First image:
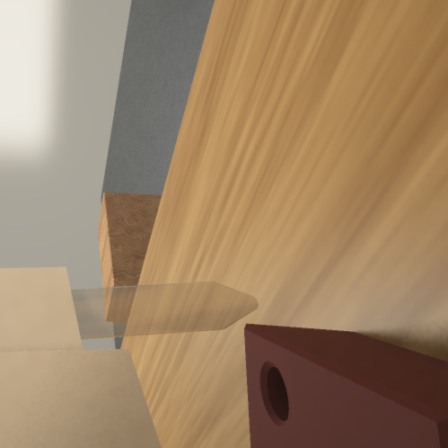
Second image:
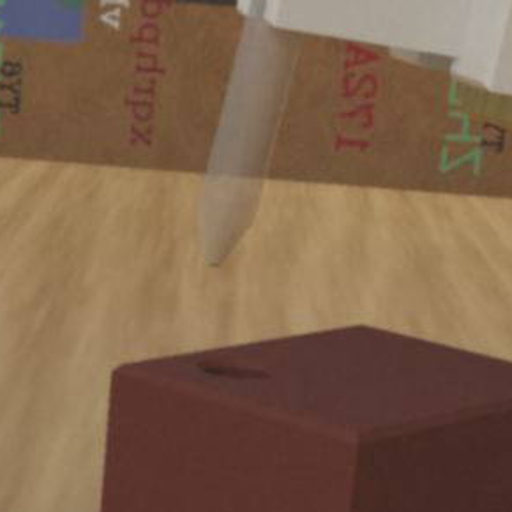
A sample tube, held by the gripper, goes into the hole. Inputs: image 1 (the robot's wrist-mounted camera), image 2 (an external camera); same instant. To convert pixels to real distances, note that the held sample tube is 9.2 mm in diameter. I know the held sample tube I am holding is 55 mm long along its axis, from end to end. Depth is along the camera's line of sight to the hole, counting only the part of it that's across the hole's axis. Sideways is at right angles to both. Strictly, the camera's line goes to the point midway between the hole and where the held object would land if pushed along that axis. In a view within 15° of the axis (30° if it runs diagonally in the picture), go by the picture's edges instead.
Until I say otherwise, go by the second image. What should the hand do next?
Swing the sample tube's tail end 9.0 degrees left, pivoting on its leading end. Move the sample tube 5.4 mm right and 26.4 mm toward the camera. Then guide it straight in.
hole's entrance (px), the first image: (273, 392)
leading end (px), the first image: (254, 302)
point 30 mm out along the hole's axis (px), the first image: (139, 381)
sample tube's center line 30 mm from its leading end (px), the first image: (110, 311)
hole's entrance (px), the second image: (238, 368)
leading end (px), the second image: (212, 265)
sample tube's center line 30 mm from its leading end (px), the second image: (260, 79)
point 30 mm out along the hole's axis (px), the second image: (258, 166)
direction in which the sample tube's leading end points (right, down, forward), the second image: [-0.22, 0.93, 0.31]
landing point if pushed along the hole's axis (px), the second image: (206, 328)
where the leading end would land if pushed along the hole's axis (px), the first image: (308, 306)
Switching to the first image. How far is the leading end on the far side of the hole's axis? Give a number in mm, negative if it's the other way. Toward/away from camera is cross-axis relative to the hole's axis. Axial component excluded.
-20.7
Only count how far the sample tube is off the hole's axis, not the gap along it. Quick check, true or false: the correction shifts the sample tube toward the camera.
False
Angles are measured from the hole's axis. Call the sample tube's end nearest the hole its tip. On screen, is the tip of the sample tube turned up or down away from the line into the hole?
up
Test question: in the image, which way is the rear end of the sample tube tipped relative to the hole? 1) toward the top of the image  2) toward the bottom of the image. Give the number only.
2
